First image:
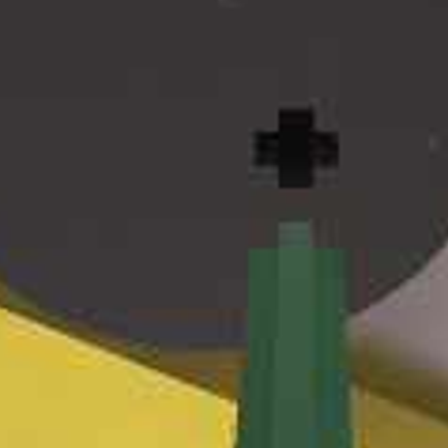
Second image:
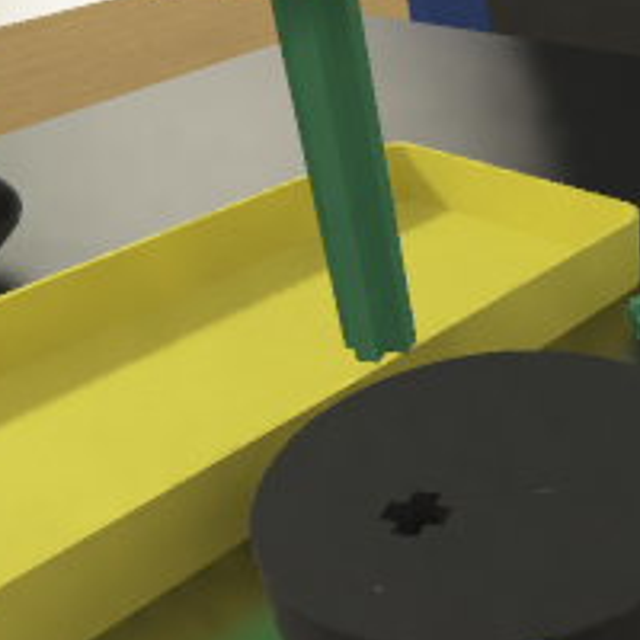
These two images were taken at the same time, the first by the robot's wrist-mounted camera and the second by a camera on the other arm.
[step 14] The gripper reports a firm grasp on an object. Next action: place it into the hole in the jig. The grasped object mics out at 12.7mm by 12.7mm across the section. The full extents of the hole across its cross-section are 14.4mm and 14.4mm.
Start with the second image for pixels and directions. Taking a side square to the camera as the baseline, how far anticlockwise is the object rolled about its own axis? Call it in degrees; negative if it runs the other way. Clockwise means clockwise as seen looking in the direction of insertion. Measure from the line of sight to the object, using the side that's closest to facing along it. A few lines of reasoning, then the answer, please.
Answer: Across its tip, its midline runs from (353, 344) to (409, 349)
Square to the camera, that would run from (351, 352) to (411, 342)
So it's rolled about 28° clockwise
So: -28
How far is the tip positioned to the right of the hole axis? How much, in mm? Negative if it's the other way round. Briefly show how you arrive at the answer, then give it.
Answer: Tip at (381, 347), hole at (416, 513)
Gap along the axis ≈ 41.1 mm
Pushed straight in, it lands at (414, 513)
Its miss has a component of 1.4 px to the left
Scale that way ≈ 4.85 px/mm
Offset = 1.4 / 4.85 = 0.3 mm
So: -0.3
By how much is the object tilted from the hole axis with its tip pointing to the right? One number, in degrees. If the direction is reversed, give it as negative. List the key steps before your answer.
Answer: Tip at (381, 347)
50 mm back along its center line: (331, 85)
If it were straight, that would be at (329, 86)
The difference has a component of 1.8 px to the right
At about 6.26 px/mm, that's 1.8 / 6.26 = 0.3 mm
Its rear end leans asin(0.3 / 50) = 0° that way
So: 0
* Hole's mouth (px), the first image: (296, 149)
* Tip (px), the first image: (296, 260)
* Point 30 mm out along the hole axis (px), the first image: (296, 224)
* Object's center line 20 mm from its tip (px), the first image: (295, 330)
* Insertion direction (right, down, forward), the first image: [-0.01, -0.44, 0.90]
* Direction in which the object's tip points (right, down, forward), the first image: [-0.01, -0.44, 0.90]
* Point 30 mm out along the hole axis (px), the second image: (392, 395)
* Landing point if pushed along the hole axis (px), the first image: (296, 151)
